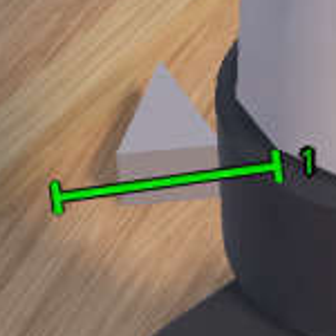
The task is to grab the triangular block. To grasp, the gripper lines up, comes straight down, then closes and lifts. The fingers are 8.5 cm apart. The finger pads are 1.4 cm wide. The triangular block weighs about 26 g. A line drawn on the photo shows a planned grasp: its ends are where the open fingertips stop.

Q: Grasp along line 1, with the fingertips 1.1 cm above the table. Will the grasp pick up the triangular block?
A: Yes
